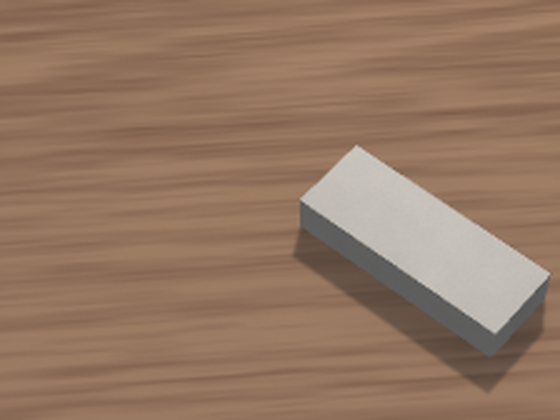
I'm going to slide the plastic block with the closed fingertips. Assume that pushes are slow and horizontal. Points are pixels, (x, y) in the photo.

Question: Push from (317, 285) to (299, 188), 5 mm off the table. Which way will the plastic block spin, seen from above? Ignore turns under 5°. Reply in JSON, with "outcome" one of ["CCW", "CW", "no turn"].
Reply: {"outcome": "CW"}
